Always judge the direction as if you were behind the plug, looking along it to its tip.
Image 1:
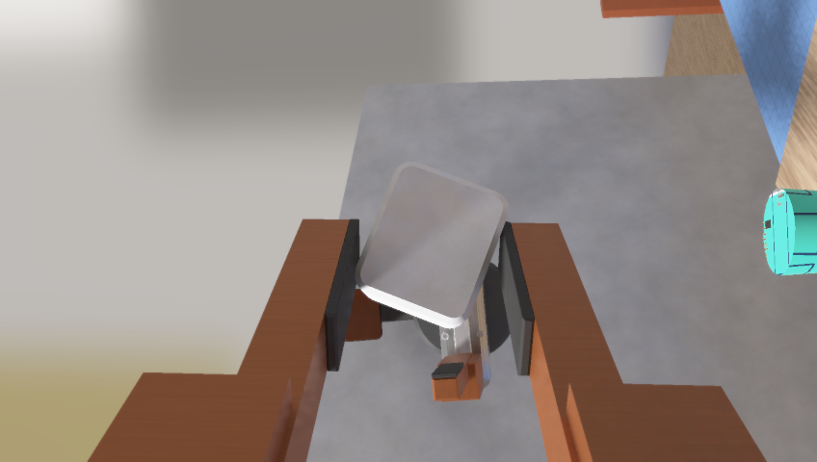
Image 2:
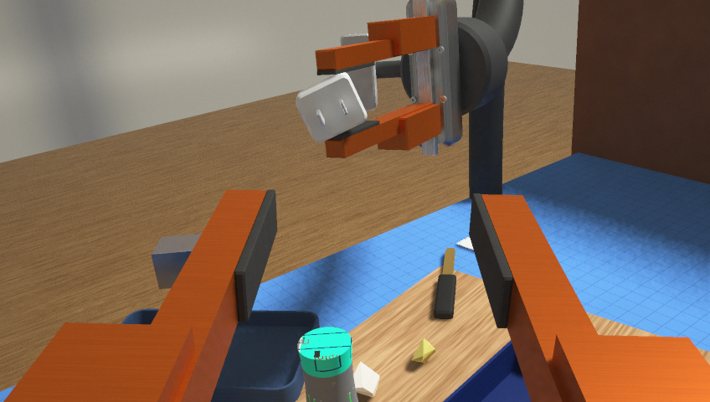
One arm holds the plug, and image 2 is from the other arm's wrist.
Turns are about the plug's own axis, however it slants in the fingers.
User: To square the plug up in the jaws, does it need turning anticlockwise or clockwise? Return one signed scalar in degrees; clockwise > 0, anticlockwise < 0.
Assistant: -20

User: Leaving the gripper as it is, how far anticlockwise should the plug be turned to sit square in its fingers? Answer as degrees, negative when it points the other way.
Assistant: 20
